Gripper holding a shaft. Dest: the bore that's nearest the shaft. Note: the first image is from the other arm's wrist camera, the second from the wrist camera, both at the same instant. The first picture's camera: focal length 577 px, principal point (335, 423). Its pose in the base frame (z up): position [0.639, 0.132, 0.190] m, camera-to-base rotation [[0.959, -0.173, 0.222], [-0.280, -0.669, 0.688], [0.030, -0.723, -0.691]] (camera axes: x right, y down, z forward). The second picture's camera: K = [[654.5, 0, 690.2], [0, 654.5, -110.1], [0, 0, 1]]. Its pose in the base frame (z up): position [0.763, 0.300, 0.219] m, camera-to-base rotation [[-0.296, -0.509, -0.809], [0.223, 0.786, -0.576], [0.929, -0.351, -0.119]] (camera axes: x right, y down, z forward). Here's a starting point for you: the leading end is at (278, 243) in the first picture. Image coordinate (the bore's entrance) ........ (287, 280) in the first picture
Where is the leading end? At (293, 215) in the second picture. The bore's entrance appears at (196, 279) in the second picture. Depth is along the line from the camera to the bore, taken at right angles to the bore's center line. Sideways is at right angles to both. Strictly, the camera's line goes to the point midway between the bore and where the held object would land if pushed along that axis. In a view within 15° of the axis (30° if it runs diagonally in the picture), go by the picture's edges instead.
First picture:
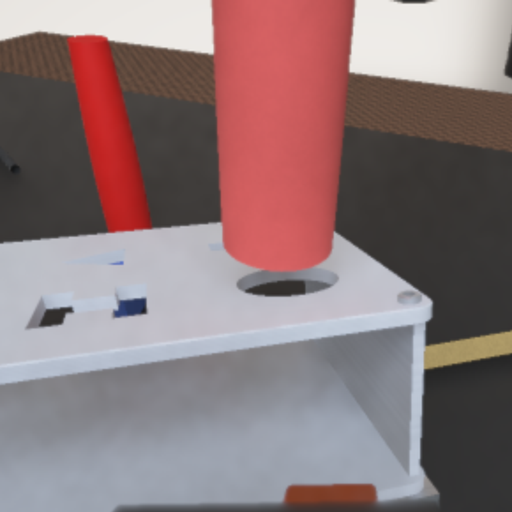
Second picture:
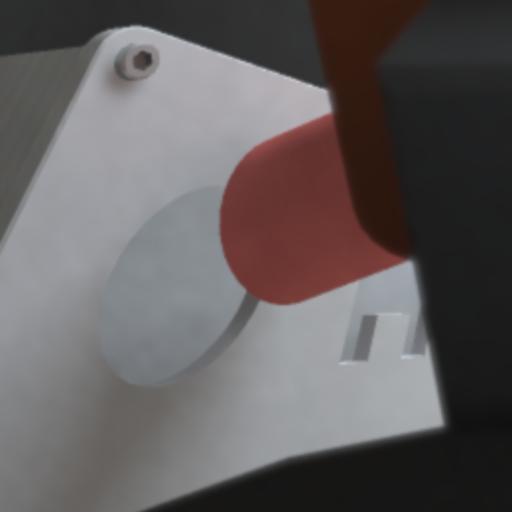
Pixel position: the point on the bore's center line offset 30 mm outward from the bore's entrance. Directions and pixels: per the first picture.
(277, 160)
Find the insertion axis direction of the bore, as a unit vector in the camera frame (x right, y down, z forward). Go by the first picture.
[0.04, 0.86, 0.50]
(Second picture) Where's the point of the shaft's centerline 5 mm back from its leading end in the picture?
(317, 205)
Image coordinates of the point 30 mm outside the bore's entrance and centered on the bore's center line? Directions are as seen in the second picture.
(348, 280)
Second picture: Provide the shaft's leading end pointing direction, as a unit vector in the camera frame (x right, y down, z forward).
[-0.90, 0.40, 0.14]
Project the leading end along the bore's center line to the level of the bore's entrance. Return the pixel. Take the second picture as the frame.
(236, 216)
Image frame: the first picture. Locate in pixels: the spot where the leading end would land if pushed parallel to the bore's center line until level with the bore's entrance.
(282, 292)
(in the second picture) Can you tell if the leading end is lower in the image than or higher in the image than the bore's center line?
Higher
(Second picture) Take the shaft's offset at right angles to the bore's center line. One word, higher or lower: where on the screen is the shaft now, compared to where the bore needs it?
higher
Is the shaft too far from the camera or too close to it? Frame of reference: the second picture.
Too far from the camera, by 4.1 mm.
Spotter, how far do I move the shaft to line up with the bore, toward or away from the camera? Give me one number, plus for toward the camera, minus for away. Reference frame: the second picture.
+4.1 mm
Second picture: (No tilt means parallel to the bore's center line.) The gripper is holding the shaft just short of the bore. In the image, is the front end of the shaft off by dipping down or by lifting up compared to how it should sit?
down
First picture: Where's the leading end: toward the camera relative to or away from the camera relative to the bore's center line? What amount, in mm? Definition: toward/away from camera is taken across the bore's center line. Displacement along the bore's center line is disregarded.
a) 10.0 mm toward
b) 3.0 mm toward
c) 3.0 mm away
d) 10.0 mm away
a
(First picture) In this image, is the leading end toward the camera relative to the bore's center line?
Yes
